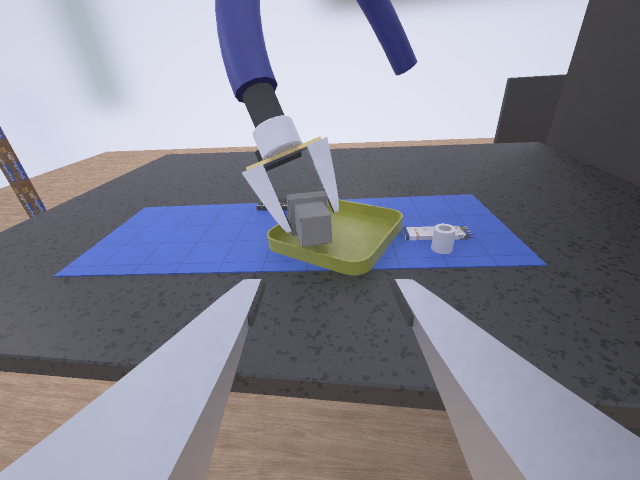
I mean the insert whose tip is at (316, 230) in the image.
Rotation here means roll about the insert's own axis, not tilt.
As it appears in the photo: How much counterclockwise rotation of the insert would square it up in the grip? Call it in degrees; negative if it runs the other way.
+18

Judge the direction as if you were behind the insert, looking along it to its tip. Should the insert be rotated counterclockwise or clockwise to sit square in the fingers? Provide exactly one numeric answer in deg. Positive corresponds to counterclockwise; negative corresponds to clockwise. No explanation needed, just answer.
-18

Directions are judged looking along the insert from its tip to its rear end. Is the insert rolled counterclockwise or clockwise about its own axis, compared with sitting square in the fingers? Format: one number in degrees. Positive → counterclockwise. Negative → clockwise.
-18
